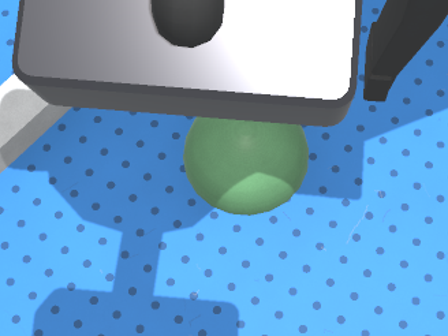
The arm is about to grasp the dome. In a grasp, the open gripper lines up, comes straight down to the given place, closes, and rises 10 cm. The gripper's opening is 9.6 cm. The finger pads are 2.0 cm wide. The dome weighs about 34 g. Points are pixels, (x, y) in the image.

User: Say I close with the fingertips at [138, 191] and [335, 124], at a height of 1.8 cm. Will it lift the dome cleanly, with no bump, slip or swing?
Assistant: No
